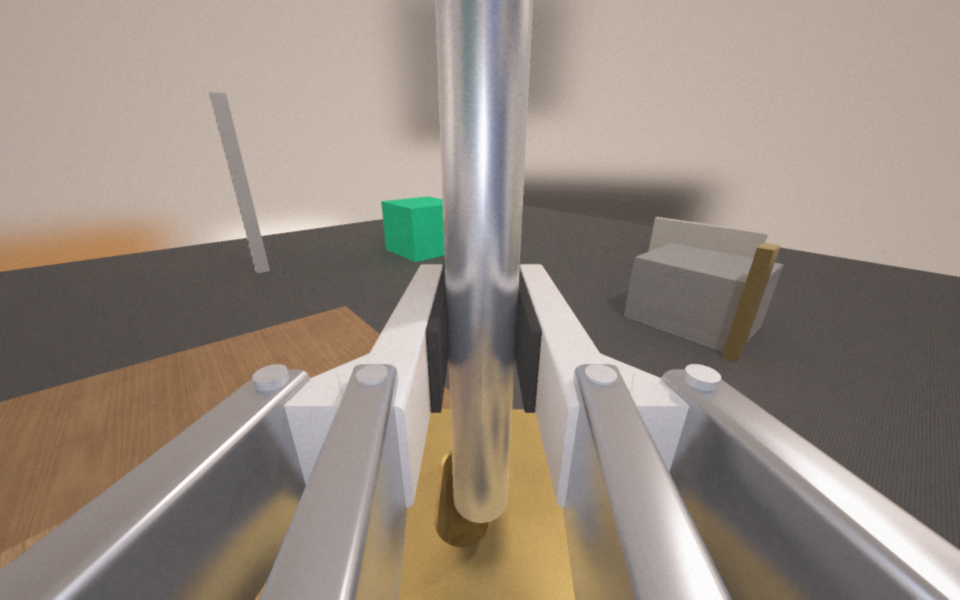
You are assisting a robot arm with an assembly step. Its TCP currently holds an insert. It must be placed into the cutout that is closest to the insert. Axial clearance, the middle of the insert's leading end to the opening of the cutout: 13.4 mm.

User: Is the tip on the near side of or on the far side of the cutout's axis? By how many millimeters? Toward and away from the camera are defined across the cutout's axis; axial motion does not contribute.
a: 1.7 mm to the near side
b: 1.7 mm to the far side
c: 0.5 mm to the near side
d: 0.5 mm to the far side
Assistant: a
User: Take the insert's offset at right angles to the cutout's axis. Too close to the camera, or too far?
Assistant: Too close.
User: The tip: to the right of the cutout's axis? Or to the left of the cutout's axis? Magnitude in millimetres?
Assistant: right, 6.2 mm
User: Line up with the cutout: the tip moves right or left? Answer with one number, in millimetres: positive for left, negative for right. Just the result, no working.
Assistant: 6.2
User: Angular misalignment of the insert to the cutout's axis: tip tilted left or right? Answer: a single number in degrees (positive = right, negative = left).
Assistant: 0
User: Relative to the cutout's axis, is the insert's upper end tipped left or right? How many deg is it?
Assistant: 0 degrees
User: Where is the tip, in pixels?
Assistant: (480,468)
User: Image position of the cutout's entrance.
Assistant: (464,489)
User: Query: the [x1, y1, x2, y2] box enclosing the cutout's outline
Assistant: [437, 448, 489, 543]
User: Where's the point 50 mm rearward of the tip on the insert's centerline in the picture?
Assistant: (481,355)
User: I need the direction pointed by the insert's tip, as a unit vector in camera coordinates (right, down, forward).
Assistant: [0.00, 0.92, 0.40]
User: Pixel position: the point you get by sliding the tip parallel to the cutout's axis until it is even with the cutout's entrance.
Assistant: (480,493)
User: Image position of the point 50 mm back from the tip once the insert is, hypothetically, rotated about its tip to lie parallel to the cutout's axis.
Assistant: (481,355)
